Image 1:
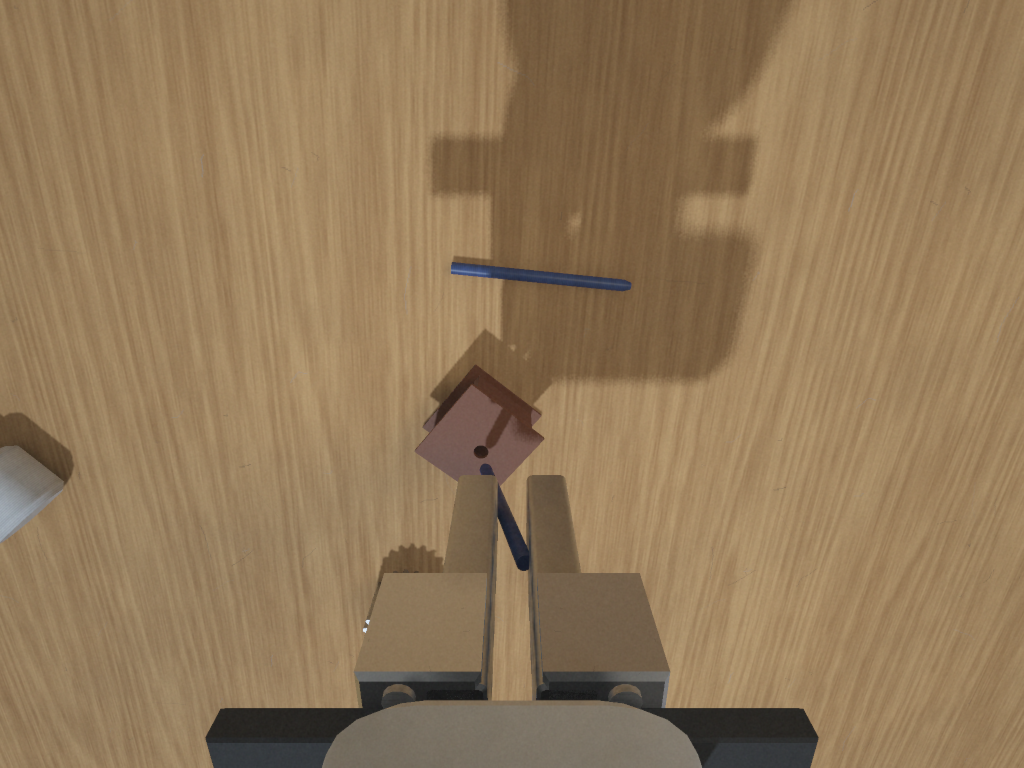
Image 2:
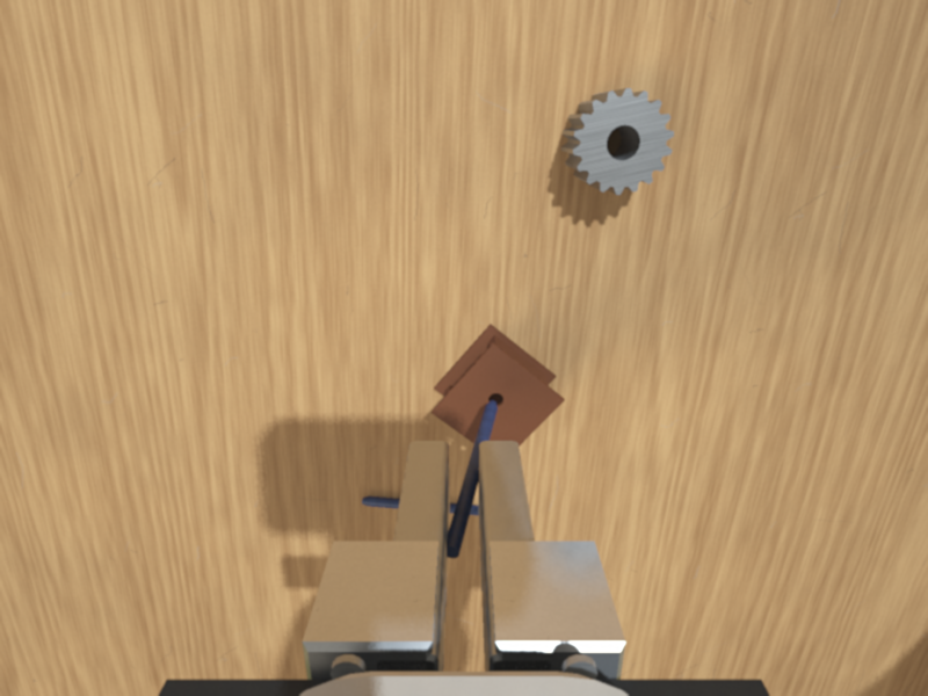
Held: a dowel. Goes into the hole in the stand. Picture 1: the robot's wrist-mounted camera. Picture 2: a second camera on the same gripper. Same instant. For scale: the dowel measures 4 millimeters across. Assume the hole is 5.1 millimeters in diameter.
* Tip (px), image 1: (484, 466)
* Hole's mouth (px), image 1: (481, 452)
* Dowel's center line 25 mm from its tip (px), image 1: (497, 498)
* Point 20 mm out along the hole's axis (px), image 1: (477, 482)
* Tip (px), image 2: (492, 403)
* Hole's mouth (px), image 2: (496, 399)
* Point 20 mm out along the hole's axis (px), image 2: (499, 429)
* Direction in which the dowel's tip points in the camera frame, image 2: [0.20, -0.48, 0.85]
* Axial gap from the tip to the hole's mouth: 7 mm
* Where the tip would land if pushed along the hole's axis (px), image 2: (491, 394)
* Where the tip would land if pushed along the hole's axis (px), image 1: (485, 457)
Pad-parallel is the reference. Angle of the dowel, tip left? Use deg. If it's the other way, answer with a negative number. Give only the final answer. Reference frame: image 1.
12
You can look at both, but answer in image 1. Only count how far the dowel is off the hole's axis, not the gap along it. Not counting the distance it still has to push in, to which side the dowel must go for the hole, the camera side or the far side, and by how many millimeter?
To the camera side, 2 mm.
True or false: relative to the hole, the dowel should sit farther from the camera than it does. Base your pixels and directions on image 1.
False
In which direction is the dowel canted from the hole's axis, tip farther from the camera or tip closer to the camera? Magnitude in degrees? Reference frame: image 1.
9° farther
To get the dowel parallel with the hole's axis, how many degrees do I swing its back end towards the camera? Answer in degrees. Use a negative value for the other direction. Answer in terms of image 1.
-9
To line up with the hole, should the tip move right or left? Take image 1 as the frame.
Left
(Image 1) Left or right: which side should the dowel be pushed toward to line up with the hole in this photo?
left
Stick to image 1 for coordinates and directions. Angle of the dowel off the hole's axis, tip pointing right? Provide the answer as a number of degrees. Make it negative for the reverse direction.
-11
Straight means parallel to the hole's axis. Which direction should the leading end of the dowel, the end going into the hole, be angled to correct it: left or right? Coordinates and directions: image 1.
right
